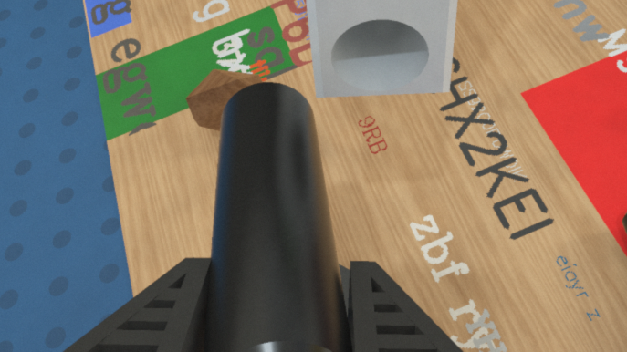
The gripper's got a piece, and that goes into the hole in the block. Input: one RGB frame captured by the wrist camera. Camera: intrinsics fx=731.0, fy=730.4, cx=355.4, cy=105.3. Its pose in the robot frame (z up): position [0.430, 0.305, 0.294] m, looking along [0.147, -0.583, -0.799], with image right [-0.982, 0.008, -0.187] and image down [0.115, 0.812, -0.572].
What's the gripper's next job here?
Swing the piece's rear end 5.2 deg left and 19.8 deg away from the camera, pivoting on its tip. Shift the piece 27.5 mm right and 16.5 mm towards the camera. Then slide it straight in.
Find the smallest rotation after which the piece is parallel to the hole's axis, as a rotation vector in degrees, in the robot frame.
[-18, 0, -10]
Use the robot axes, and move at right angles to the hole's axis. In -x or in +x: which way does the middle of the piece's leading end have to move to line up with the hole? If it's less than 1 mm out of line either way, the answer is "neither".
-x
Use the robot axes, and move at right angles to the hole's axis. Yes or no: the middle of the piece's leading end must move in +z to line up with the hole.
Yes
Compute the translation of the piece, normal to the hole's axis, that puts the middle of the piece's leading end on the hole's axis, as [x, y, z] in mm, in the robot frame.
[-30.4, -2.5, 9.7]
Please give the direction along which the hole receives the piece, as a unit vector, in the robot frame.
[0.04, -0.99, -0.12]
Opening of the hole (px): (379, 57)
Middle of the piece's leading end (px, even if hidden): (267, 120)
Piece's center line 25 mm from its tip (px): (270, 173)
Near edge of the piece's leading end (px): (265, 86)
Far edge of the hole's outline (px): (377, 90)
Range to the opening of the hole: 17.7 cm
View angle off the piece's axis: 28.3 deg
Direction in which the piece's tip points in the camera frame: [-0.13, -0.46, 0.88]
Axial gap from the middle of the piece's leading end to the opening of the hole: 6.0 mm
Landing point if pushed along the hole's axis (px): (269, 103)
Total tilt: 20.4 deg
